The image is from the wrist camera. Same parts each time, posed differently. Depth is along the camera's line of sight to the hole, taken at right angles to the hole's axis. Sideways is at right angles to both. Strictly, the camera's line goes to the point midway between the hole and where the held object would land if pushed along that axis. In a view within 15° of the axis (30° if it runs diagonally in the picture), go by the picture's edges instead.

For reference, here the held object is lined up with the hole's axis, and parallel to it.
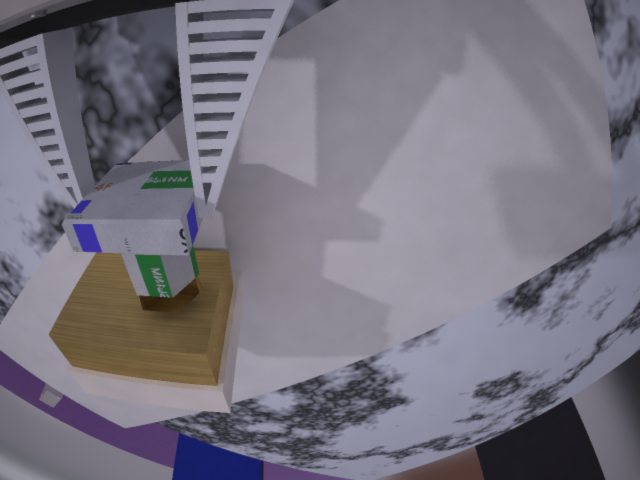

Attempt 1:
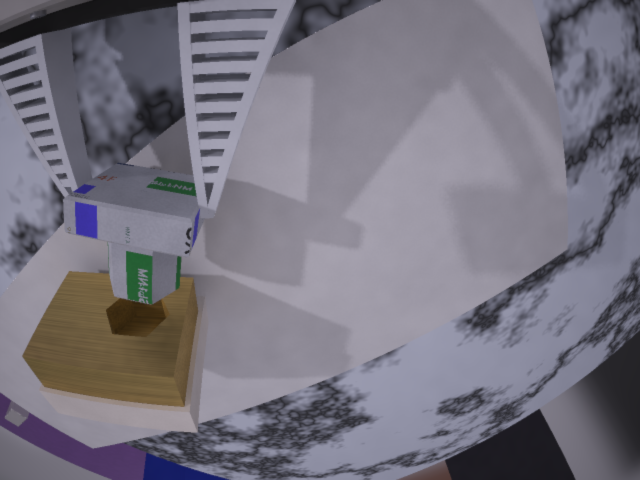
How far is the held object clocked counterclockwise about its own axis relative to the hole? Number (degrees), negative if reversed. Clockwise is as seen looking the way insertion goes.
-2
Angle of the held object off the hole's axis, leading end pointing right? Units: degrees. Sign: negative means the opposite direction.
-11
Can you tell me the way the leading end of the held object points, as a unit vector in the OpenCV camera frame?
[-0.25, 0.88, 0.40]
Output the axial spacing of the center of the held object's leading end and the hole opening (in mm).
18.5 mm

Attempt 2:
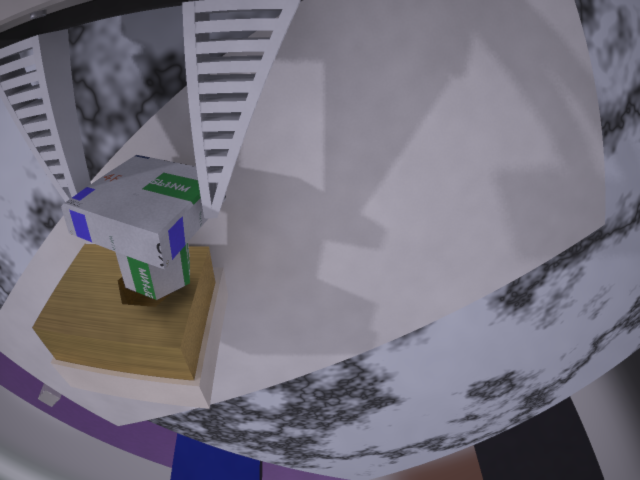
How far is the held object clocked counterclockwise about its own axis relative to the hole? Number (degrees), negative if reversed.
-16
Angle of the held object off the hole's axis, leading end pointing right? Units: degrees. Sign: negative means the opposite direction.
-4
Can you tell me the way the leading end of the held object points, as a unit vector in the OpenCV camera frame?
[-0.15, 0.79, 0.59]
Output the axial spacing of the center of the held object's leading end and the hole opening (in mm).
5.5 mm

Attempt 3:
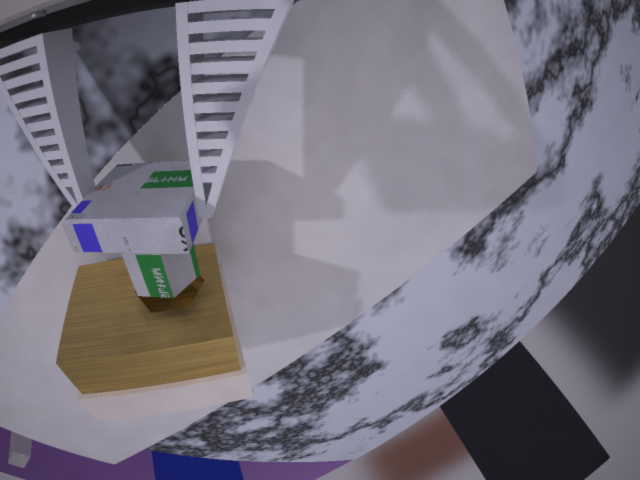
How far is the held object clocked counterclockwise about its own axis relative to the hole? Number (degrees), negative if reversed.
-17
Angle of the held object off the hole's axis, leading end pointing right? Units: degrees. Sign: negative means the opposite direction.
1
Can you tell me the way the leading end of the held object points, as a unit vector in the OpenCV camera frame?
[-0.04, 0.81, 0.59]
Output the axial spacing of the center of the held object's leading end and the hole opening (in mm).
6.1 mm

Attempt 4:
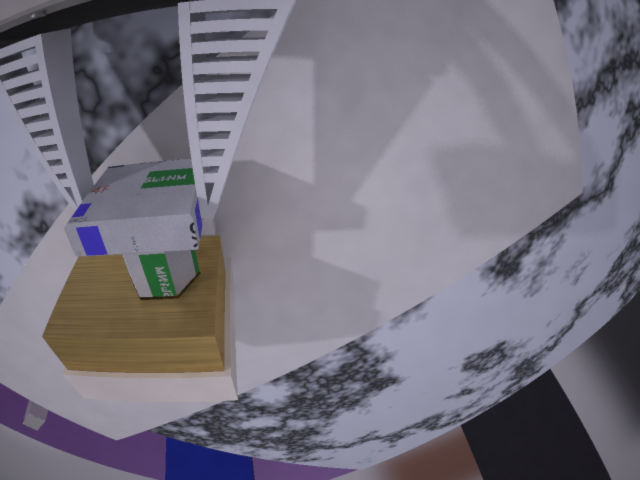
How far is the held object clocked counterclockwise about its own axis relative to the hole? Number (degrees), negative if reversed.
0
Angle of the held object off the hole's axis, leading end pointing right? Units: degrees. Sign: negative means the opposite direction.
0
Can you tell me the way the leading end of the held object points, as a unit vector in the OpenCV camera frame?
[-0.06, 0.80, 0.59]
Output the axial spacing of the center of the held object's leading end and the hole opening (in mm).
0.2 mm

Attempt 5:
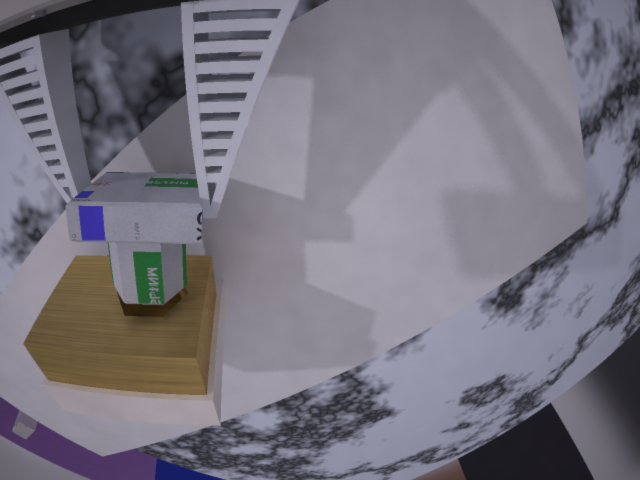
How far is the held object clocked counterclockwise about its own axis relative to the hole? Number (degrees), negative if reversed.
7
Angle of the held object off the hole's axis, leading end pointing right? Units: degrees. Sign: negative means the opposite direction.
-8
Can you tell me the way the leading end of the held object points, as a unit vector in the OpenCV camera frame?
[-0.14, 0.92, 0.36]
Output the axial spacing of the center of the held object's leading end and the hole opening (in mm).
2.8 mm
